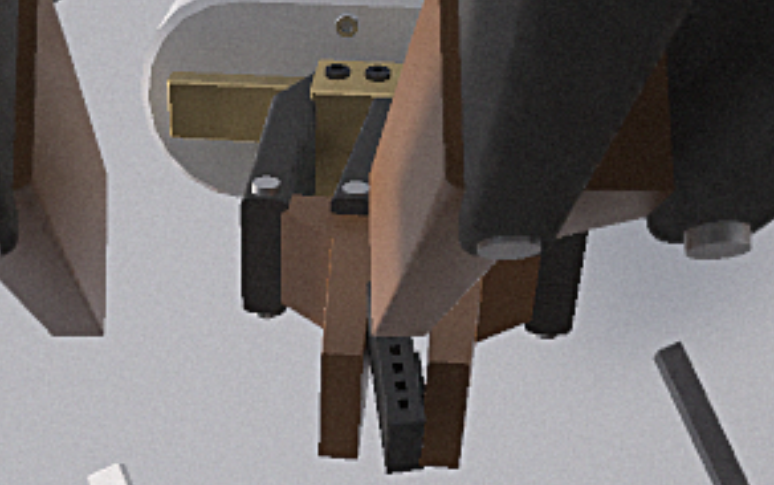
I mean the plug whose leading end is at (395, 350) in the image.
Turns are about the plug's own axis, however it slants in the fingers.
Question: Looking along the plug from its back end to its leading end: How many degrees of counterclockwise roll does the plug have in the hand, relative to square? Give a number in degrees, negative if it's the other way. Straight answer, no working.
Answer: -13.0
